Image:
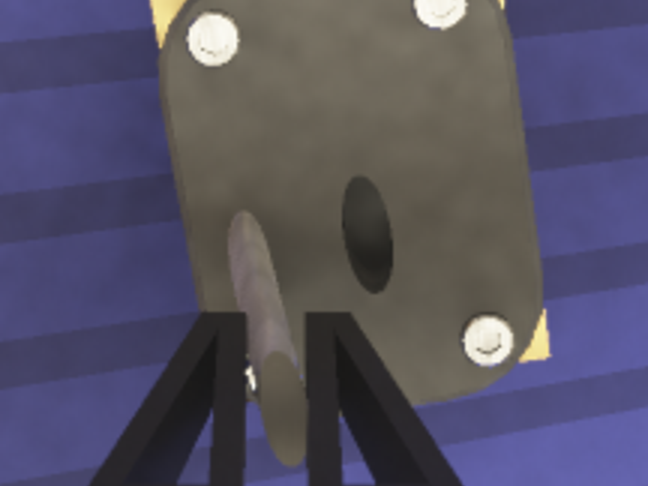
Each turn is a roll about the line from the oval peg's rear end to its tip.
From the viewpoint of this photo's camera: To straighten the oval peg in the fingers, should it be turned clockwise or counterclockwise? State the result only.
clockwise
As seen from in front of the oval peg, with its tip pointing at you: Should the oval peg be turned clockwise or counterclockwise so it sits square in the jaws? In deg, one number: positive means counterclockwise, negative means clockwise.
+8.1
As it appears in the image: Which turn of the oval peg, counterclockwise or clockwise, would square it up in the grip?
clockwise
